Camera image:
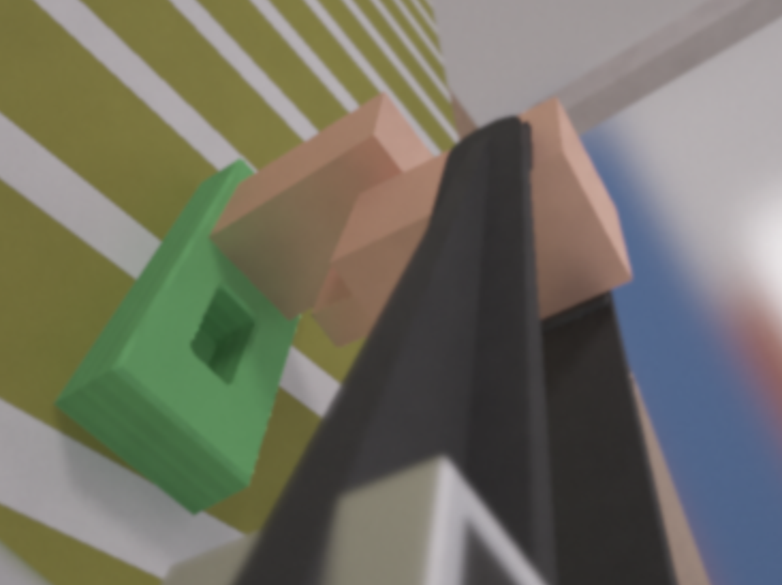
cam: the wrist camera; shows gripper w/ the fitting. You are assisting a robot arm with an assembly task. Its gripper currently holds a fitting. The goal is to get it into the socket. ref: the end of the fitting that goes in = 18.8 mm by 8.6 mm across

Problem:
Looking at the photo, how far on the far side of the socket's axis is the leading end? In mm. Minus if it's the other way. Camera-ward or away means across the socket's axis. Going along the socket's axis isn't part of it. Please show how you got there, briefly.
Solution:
Leading end at (334, 303), socket at (227, 332)
Gap along the axis ≈ 23.1 mm
Pushed straight in, it lands at (238, 359)
Its miss has a component of 4.0 px closer to the camera
Scale that way ≈ 3.02 px/mm
Offset = 4.0 / 3.02 = 1.3 mm
Answer: -1.3
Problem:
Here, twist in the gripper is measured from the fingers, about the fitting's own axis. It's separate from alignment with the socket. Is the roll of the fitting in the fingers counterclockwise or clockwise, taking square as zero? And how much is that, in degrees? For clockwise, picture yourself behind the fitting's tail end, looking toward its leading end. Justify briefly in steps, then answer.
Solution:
Across its leading end, its midline runs from (322, 287) to (346, 319)
Square in the fingers, that would run from (322, 287) to (346, 319)
So it's rolled about 0°
Answer: 0 deg
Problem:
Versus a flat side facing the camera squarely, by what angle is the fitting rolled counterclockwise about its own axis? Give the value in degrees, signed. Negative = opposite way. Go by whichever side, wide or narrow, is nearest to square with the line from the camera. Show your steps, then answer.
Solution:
Across its leading end, its midline runs from (322, 287) to (346, 319)
Square to the camera, that would run from (325, 284) to (343, 323)
So it's rolled about 24° counterclockwise
Answer: +24
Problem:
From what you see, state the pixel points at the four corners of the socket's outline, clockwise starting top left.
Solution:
(222, 283), (258, 319), (233, 386), (191, 347)
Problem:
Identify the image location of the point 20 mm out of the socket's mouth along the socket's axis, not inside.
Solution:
(308, 284)
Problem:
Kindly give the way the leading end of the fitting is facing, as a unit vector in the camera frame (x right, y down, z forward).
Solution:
[-0.89, 0.41, 0.21]
